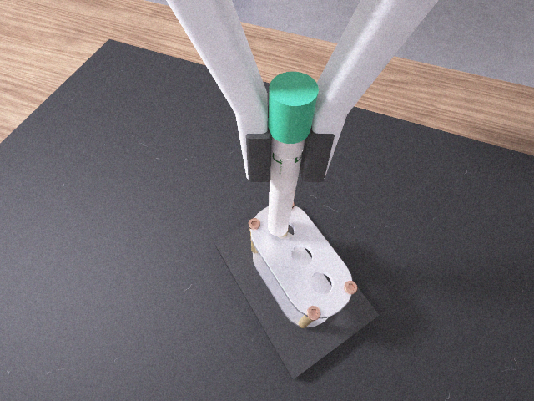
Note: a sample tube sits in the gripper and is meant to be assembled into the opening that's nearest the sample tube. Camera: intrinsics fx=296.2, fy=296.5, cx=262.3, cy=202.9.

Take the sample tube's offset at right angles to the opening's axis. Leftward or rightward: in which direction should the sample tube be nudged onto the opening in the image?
Rightward
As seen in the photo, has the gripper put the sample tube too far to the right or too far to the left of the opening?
It has put it too far to the left.
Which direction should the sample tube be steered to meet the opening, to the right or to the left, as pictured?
It should be steered to the right.
